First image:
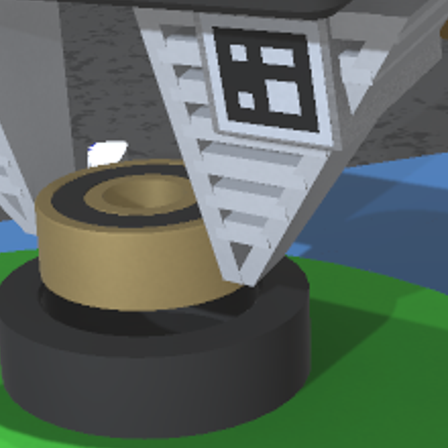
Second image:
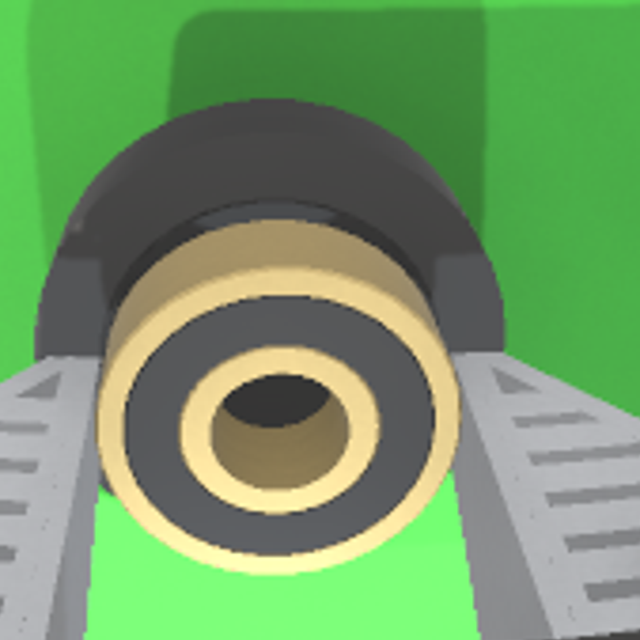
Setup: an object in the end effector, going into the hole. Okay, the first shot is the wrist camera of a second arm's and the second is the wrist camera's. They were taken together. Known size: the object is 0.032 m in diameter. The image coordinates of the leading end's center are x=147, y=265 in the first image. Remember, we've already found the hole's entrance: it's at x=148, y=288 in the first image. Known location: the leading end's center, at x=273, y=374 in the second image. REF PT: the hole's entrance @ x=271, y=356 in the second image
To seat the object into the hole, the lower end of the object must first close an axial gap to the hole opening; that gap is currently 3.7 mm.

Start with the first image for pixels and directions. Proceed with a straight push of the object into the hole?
Yes. It's lined up and straight, so slide it straight in.
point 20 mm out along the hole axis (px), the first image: x=140, y=160
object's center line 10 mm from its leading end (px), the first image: x=144, y=202
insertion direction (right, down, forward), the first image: [0.10, 0.94, 0.33]
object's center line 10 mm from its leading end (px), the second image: x=279, y=426
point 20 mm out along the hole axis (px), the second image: x=280, y=463
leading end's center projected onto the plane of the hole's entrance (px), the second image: x=272, y=356
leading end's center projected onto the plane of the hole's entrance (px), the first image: x=149, y=288
